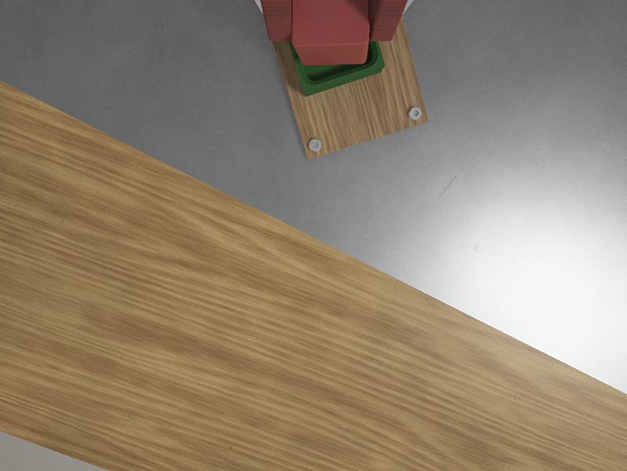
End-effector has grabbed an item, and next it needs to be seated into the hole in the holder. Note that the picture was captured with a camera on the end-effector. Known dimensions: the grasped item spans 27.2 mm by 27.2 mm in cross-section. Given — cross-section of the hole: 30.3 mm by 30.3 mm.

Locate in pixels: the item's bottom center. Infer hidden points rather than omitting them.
(333, 29)
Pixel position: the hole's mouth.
(331, 35)
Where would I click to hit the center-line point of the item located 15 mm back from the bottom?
(331, 16)
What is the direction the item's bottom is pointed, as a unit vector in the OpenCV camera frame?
[0.09, -0.16, 0.98]
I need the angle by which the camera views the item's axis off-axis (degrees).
17
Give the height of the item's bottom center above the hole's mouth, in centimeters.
0.8
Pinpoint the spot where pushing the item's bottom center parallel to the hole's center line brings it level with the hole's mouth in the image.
(333, 35)
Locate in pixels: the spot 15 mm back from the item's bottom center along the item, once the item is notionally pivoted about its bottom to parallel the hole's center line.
(334, 17)
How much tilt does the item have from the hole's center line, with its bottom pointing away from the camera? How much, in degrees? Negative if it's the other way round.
0
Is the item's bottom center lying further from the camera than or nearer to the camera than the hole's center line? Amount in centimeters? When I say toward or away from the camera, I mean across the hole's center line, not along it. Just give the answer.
0.0 cm
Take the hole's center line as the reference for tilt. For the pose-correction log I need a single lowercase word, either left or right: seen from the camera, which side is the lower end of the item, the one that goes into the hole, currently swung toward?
right
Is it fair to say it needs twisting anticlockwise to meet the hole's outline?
Yes
